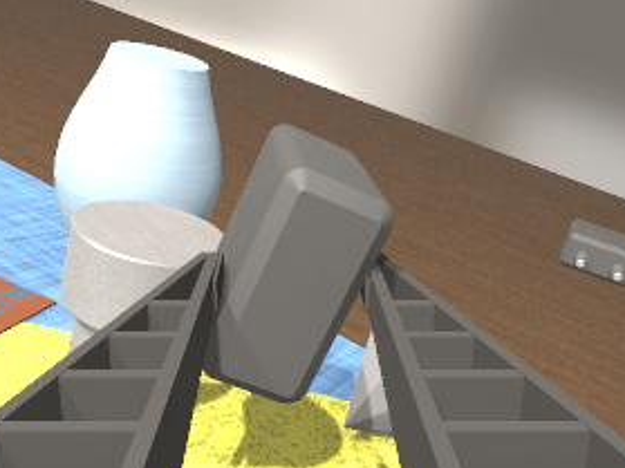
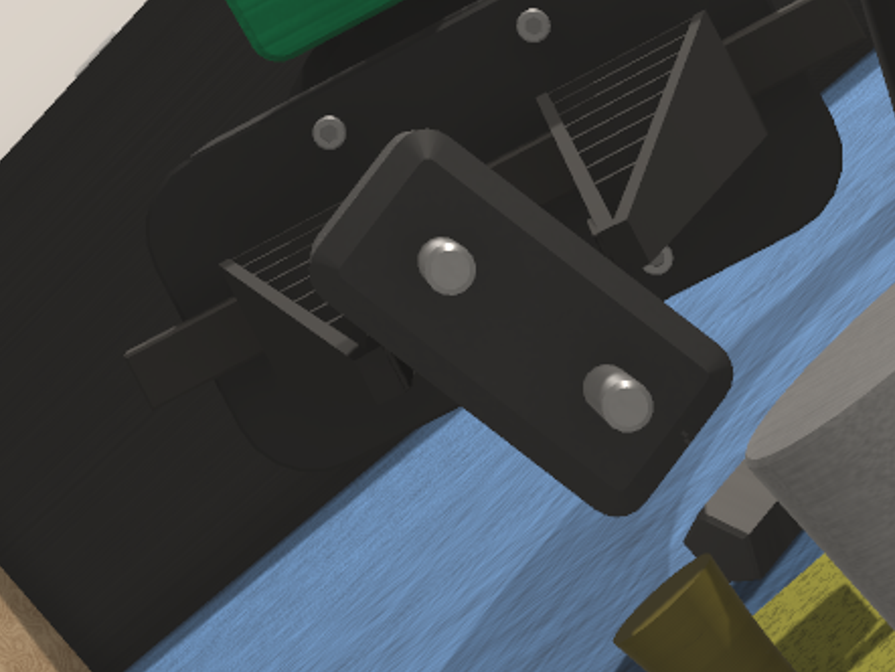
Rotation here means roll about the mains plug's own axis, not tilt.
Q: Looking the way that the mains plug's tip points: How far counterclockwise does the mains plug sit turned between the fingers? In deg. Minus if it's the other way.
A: -25
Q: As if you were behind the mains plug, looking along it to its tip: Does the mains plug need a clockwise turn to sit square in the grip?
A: No
